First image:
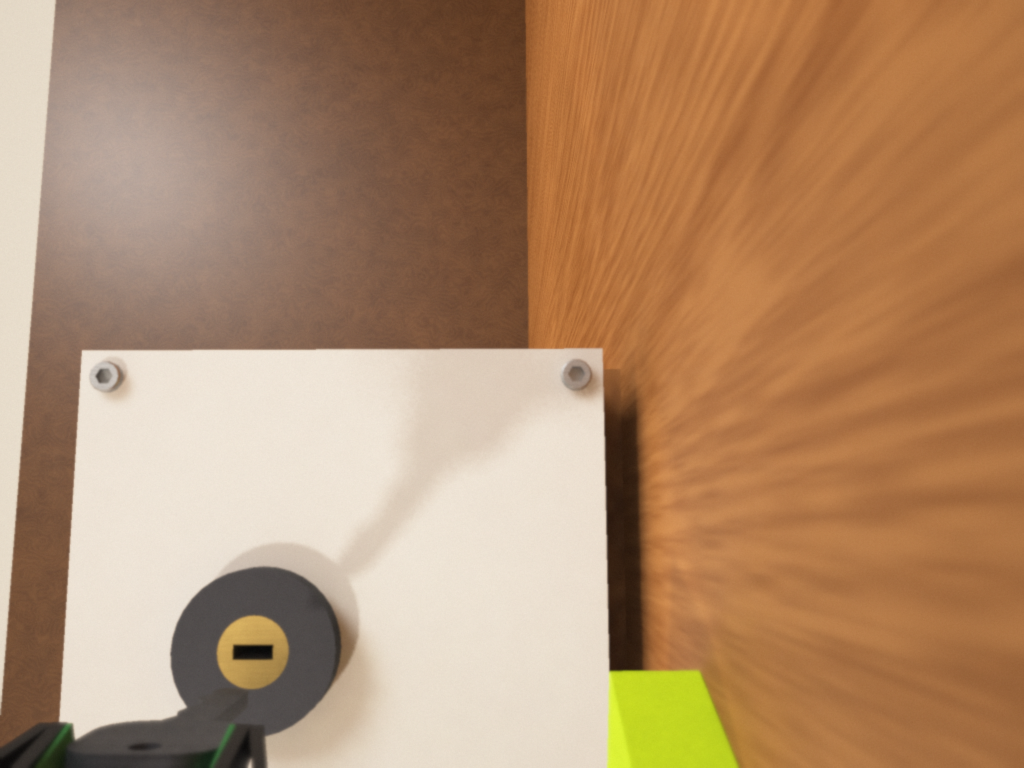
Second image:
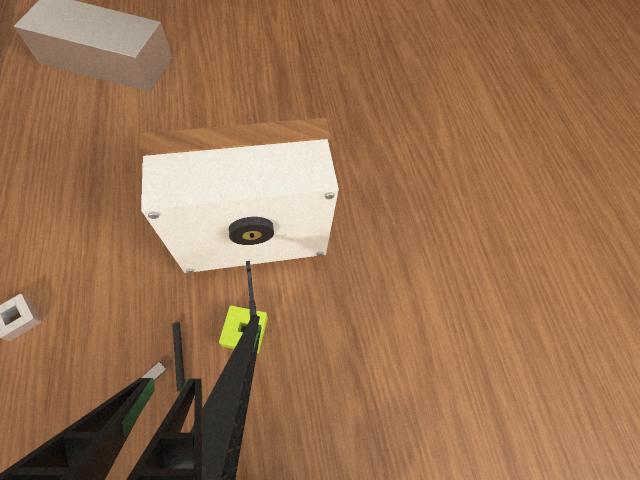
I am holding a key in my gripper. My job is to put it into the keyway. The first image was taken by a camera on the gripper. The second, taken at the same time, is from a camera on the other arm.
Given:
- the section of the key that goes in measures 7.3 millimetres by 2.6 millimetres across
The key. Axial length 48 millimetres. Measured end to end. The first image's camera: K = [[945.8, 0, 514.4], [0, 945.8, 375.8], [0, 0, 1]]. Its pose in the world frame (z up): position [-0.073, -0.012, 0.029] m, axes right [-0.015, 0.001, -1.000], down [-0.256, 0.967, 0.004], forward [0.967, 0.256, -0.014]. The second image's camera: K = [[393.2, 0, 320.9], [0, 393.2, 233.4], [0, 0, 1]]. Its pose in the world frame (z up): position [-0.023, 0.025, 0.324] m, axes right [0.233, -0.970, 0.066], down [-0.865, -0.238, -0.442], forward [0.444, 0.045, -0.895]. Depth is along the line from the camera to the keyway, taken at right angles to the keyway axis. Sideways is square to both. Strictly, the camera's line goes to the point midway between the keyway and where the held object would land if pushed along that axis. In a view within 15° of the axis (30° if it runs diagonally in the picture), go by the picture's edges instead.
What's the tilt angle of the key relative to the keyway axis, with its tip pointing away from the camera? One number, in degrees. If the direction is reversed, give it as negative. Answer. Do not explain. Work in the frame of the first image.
2
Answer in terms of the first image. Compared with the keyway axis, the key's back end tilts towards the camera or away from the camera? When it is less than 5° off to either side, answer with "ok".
ok
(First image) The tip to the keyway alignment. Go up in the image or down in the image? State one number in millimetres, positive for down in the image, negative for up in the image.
-4.4
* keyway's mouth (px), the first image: x=252, y=652
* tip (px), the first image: x=229, y=695
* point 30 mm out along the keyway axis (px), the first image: x=202, y=679
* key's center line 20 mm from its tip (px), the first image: x=197, y=720
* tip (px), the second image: x=247, y=261
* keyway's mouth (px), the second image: x=251, y=235
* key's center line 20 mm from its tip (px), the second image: x=250, y=289
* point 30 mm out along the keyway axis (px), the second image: x=256, y=275
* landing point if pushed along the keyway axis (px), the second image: x=245, y=236
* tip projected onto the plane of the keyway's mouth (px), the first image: x=257, y=677
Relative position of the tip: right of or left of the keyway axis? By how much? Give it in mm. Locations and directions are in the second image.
4.5 mm left
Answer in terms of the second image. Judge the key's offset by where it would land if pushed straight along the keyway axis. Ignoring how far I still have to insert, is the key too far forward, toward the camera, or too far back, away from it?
It's too far back.
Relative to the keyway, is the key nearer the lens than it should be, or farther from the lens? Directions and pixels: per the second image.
Farther
